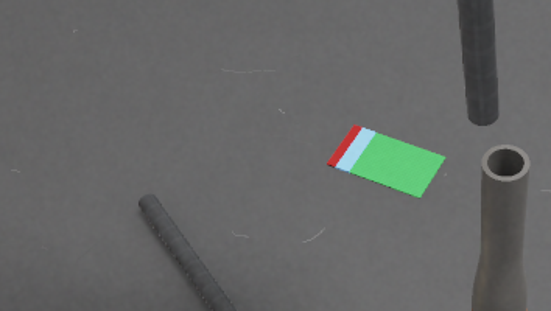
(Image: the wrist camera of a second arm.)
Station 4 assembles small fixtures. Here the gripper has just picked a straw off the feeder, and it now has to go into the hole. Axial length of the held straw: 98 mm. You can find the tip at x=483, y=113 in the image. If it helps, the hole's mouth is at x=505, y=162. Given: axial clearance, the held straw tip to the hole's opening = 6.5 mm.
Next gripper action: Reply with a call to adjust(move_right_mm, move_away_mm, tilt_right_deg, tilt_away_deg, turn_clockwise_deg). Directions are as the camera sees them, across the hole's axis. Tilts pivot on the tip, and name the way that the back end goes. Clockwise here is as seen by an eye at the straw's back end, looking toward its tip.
adjust(5.6, -8.8, 4, 2, 0)
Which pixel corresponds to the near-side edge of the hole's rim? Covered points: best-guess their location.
x=505, y=176
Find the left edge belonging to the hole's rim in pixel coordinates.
x=487, y=162
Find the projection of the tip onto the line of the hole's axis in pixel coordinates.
x=506, y=142
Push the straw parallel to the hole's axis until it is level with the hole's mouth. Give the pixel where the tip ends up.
x=483, y=134
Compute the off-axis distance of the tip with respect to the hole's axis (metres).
0.0104 m
